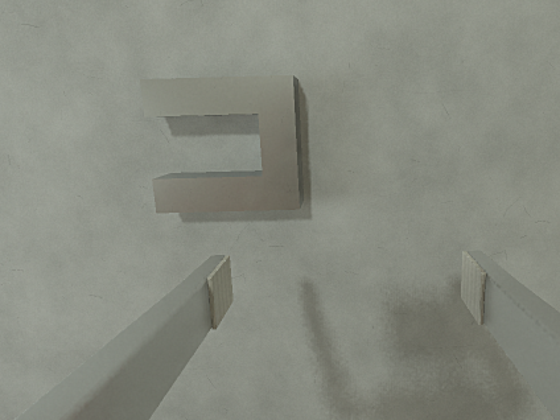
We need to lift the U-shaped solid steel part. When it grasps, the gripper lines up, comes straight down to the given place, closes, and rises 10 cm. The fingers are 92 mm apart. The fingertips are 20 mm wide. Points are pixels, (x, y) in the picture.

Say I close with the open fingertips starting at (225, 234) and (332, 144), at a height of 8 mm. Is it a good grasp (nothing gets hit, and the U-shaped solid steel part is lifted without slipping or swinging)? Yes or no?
No
